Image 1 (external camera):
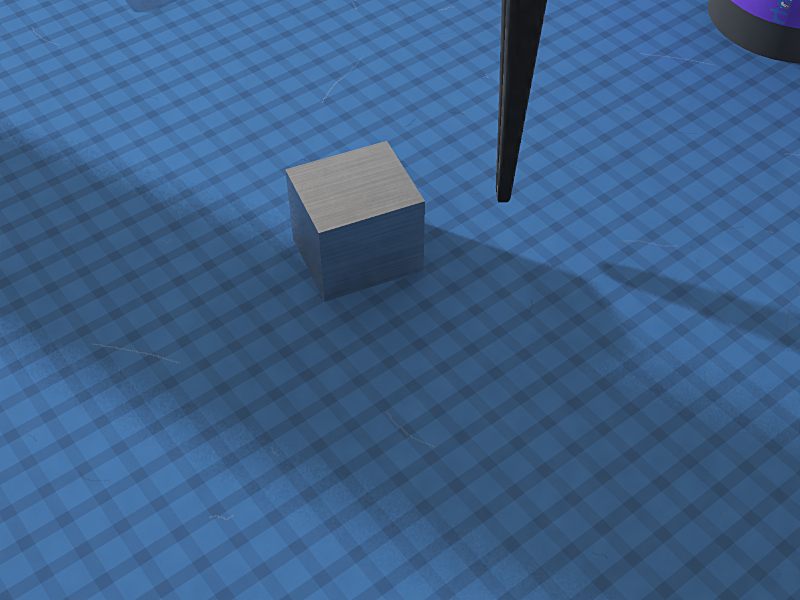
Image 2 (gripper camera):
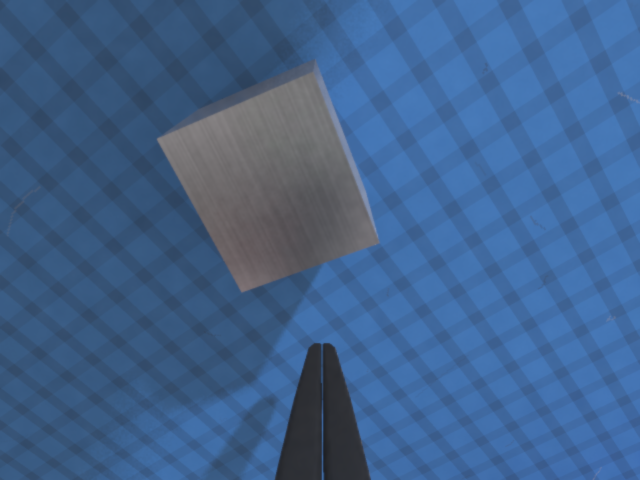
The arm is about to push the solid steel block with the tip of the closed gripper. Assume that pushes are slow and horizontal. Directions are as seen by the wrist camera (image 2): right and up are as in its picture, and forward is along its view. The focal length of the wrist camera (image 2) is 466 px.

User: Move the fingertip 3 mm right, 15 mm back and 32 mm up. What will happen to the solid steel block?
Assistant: It slides, and turns counterclockwise by about 10° (seen from above).

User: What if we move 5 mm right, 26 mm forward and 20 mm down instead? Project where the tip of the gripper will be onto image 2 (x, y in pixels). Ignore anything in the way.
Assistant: [337, 393]
